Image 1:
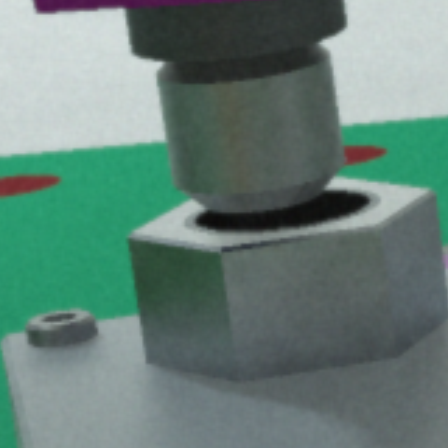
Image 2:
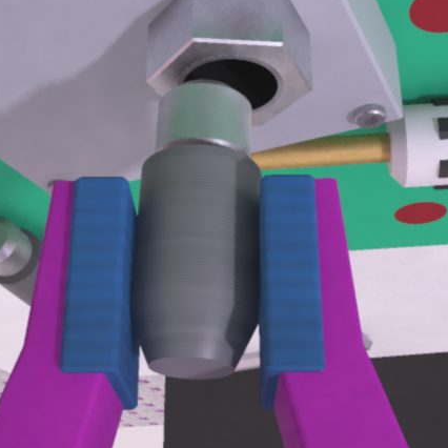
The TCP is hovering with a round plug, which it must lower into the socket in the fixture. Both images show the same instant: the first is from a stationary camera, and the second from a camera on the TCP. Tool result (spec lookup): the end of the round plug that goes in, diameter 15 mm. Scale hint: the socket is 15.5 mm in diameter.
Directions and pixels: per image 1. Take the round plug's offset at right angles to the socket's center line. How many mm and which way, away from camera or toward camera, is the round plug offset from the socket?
3.7 mm toward the camera.
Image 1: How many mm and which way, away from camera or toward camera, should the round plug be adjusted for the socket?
3.7 mm away from the camera.
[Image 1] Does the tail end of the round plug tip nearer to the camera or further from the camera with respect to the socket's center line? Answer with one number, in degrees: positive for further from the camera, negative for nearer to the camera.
-2
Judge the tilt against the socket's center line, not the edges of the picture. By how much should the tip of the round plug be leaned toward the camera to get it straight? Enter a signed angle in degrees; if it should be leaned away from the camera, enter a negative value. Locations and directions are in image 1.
2°
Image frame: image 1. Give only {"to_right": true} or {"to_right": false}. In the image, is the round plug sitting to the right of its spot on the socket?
{"to_right": false}
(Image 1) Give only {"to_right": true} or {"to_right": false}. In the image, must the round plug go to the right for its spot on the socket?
{"to_right": true}
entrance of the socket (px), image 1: (282, 210)
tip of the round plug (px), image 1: (262, 196)
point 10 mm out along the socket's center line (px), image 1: (267, 98)
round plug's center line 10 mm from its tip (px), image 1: (246, 83)
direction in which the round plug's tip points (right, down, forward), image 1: [0.10, 0.94, 0.33]
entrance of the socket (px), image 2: (230, 87)
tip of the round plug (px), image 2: (205, 98)
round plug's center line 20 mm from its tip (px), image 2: (199, 209)
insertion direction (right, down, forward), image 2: [0.00, -0.91, 0.42]
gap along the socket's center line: 2.2 mm
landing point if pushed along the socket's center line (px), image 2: (205, 86)
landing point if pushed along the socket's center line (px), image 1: (266, 221)
